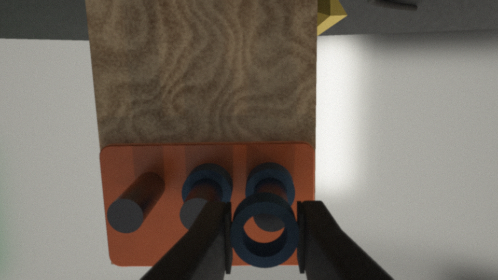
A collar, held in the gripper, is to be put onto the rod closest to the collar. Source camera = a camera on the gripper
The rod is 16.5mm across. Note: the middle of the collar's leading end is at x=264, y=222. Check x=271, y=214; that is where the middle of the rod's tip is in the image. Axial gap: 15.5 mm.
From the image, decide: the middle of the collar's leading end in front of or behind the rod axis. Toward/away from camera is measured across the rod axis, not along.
In front

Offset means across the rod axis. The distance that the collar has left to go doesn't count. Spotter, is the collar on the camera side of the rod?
Yes

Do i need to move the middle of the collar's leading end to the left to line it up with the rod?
No

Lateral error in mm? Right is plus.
-3.3 mm

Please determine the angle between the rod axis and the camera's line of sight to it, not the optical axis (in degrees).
22 deg

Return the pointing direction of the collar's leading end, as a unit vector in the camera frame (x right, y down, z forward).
[0.01, -0.13, 0.99]

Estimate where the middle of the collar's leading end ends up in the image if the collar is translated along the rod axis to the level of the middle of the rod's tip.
x=263, y=208

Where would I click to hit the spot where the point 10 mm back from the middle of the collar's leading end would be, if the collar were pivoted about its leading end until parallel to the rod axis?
x=264, y=233

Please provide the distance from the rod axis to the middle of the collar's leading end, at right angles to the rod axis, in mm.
4.5 mm
